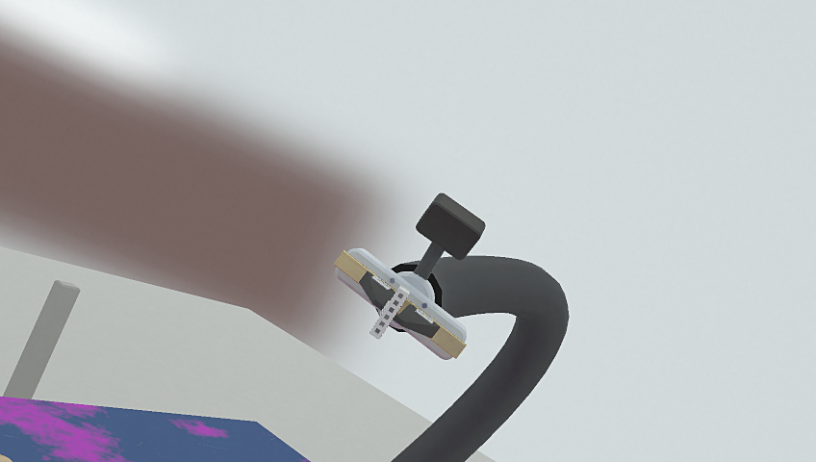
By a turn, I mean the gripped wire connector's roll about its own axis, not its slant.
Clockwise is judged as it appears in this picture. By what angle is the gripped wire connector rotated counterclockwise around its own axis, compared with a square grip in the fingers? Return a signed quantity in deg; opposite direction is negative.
4
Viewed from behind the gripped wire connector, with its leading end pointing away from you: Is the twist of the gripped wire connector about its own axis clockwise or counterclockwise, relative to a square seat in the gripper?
clockwise
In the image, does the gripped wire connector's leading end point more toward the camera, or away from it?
toward
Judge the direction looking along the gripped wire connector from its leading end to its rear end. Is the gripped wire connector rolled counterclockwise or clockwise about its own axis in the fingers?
counterclockwise
